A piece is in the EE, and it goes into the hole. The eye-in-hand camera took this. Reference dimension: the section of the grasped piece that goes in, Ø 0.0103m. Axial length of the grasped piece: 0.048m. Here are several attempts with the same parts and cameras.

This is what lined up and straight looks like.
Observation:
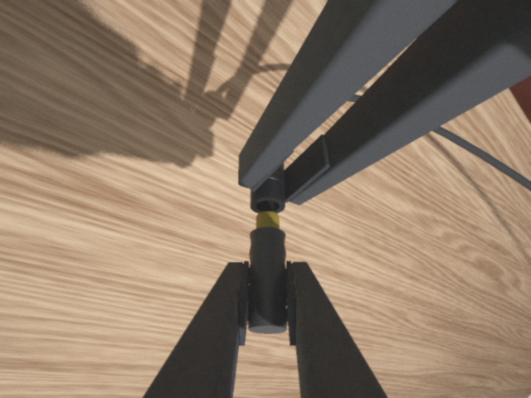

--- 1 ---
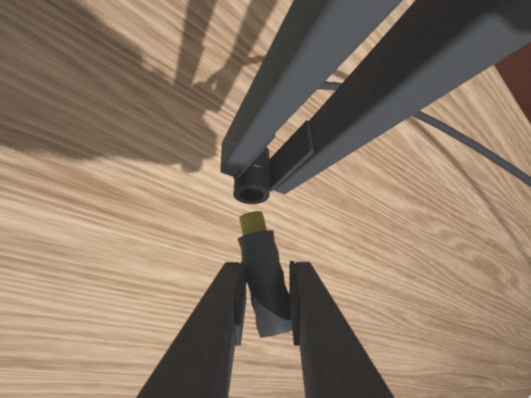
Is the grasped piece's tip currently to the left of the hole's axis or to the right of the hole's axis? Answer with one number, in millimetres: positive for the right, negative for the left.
0.0
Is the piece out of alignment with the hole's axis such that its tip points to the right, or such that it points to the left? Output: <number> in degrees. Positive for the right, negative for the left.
-14
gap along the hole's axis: 9.8 mm

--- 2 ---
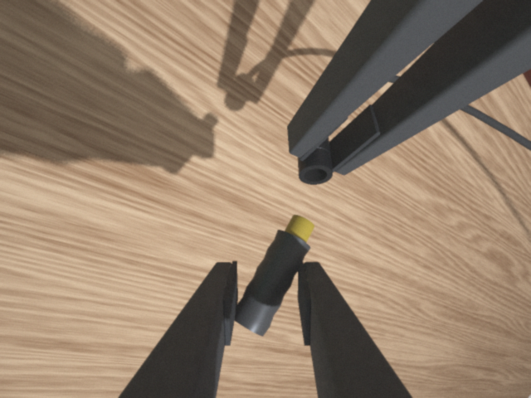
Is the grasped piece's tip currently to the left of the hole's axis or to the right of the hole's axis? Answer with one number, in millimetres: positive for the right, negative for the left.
-6.4
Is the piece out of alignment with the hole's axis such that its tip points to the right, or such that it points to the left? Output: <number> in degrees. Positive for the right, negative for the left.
31
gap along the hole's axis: 25.9 mm

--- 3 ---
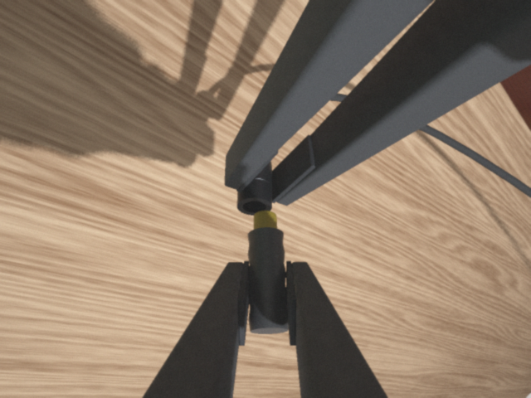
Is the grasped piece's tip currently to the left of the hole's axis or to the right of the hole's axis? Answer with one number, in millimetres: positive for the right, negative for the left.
4.7
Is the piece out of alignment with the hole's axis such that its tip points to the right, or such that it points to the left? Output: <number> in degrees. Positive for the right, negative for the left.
-2
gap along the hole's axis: 5.0 mm

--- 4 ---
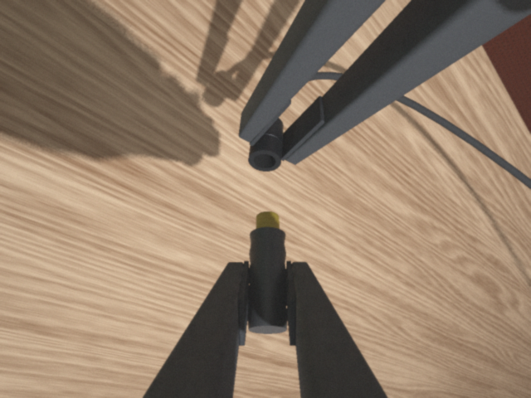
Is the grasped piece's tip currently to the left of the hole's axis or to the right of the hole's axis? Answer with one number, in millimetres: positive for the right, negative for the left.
3.7
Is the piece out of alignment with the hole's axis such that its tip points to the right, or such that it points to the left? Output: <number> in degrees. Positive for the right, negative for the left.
-4
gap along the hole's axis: 28.4 mm

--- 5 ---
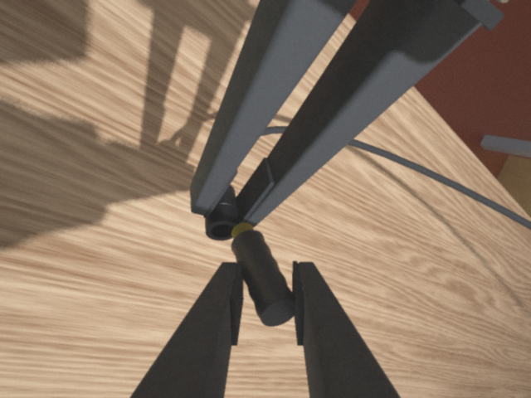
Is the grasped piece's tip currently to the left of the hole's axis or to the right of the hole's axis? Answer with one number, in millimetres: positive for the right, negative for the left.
9.0
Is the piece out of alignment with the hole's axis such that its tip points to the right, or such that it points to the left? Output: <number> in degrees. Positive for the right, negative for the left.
-11
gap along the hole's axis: 1.6 mm

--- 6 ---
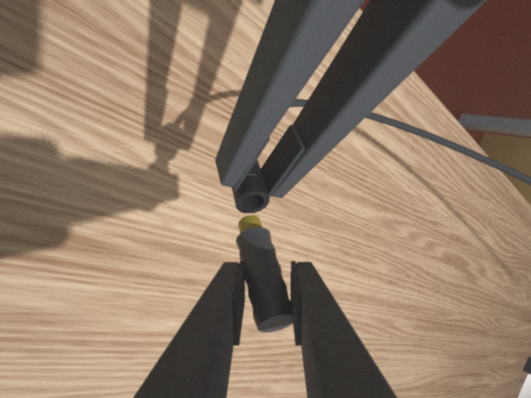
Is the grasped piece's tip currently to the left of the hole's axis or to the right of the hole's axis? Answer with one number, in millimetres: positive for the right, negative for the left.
-3.7
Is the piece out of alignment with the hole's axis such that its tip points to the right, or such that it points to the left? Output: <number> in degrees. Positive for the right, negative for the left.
-1
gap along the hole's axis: 7.3 mm

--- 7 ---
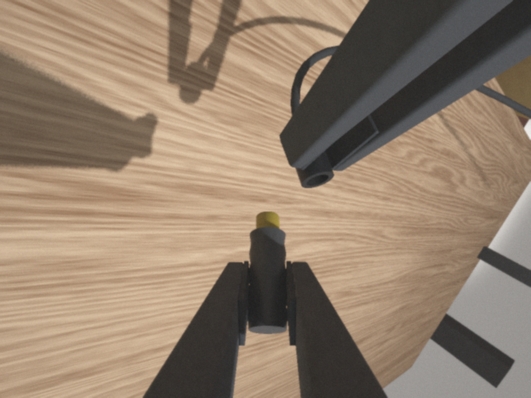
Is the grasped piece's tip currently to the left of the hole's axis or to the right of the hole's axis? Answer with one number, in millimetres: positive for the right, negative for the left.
-26.3
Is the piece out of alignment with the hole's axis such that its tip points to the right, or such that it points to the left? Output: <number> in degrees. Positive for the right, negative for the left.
13
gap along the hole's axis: 11.1 mm
